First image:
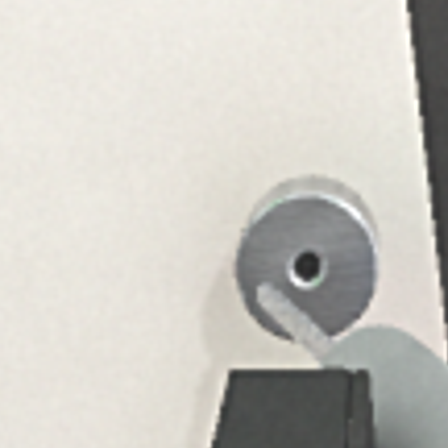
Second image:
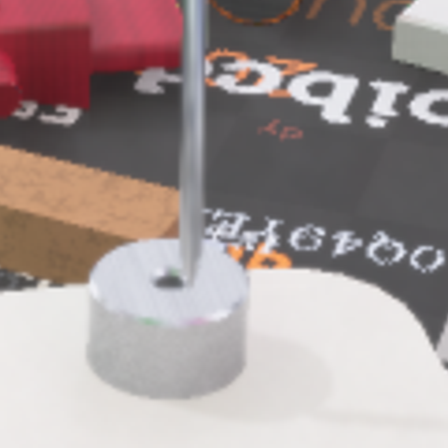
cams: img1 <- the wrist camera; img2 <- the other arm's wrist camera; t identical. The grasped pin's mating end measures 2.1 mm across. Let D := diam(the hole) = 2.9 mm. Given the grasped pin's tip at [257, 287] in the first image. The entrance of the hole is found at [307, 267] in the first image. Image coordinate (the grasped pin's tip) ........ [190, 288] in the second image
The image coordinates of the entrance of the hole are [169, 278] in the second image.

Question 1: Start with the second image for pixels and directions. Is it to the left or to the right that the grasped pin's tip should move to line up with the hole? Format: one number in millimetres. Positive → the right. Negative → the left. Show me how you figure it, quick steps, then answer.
Tip at [190, 288], hole at [169, 278]
Gap along the axis ≈ 1.9 mm
Pushed straight in, it lands at [189, 307]
Its miss has a component of 21.3 px to the right
Scale that way ≈ 11.22 px/mm
Offset = 21.3 / 11.22 = 1.9 mm
Answer: -1.9
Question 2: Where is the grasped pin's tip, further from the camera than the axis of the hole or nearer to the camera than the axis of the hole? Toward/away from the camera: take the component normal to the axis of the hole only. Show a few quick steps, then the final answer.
The second image: tip at [190, 288], hole at [169, 278]
The first image: tip at [257, 287], hole at [307, 267]
Let g be the gap along the axis, d the offset away from the second image's camera, and s the offset to the right in the second image
s ≈ 1.9 mm
In the second image it looks -0.8 mm out along the axis: 0.85 g + 0.53 d = -0.8
In the first image it looks -4.6 mm across the axis (right is positive): 1.0 d + 0.02 s = -4.6
Solving: g = 2.0 mm, d = -4.6 mm
Answer: nearer
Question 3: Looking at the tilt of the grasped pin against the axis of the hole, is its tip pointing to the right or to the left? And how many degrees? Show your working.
Tip at [190, 288]
20 mm back along its center line: [193, 61]
If it were straight, that would be at [202, 86]
The difference has a component of 9.5 px to the left
At about 11.77 px/mm, that's 9.5 / 11.77 = 0.8 mm
Its back end leans asin(0.8 / 20) = 2° that way, so its tip points to the right
Answer: 2 degrees right
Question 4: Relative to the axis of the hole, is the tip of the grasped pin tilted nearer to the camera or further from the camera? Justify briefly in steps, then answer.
If it were straight, the grasped pin would be seen about 58° from end-on
It's seen about 78° from end-on
Its back end leans 78 - 58 = 20° further from the camera, so its tip points nearer to the camera
Answer: nearer
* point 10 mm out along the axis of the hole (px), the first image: [303, 296]
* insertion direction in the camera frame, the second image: [0.01, 0.78, 0.62]
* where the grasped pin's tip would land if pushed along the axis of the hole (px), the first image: [259, 282]
